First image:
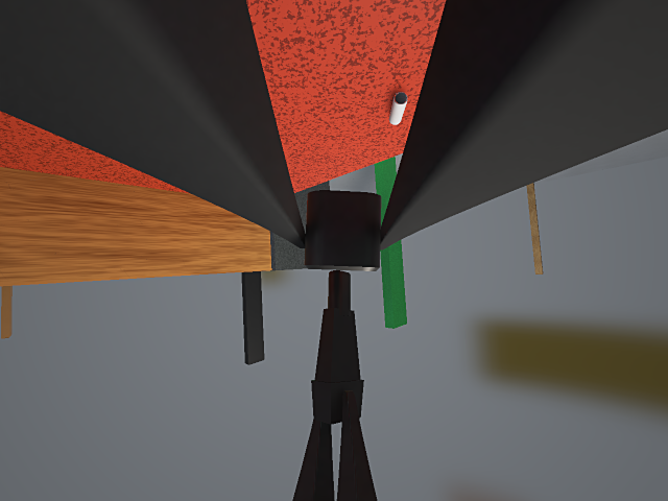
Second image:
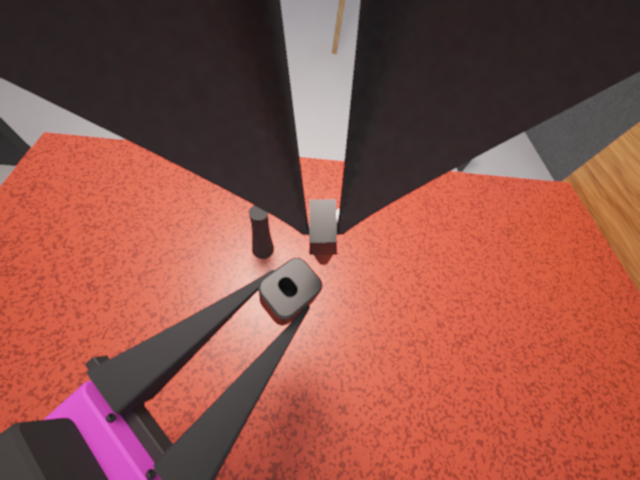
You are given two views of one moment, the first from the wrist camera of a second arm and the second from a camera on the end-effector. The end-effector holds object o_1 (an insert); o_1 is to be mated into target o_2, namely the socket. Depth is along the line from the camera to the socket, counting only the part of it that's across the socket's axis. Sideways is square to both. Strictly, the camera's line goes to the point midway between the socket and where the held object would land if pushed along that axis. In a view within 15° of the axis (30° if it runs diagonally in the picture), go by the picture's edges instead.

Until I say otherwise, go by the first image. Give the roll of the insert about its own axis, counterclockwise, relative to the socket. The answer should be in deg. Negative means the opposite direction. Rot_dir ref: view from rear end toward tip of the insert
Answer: -41
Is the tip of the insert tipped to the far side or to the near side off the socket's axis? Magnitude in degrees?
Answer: 15° to the far side
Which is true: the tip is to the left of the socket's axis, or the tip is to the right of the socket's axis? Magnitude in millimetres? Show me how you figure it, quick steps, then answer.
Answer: Tip at (339, 273), socket at (342, 270)
Gap along the axis ≈ 1.5 mm
Pushed straight in, it lands at (339, 270)
Its miss has a component of 2.5 px left
Scale that way ≈ 2.19 px/mm
Offset = 2.5 / 2.19 = 1.1 mm
Answer: 1.1 mm left
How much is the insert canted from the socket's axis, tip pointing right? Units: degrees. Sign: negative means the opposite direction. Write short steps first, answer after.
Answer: Tip at (339, 273)
50 mm back along its center line: (338, 380)
If it were straight, that would be at (336, 373)
The difference has a component of 2.3 px right
At about 2.11 px/mm, that's 2.3 / 2.11 = 1.1 mm
Its rear end leans asin(1.1 / 50) = 1° that way, so its tip points left
Answer: -1
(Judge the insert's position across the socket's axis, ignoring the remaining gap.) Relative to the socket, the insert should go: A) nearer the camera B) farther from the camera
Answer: A
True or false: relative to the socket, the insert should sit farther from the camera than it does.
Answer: False
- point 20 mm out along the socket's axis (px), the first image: (340, 320)
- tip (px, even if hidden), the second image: (323, 256)
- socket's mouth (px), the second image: (287, 286)
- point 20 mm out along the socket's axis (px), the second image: (290, 276)
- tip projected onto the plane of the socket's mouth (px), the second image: (322, 256)
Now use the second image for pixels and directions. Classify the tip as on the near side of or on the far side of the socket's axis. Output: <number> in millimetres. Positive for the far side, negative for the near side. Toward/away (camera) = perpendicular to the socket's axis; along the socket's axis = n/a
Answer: 26.8
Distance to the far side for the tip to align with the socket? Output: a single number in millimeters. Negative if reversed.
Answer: -26.8
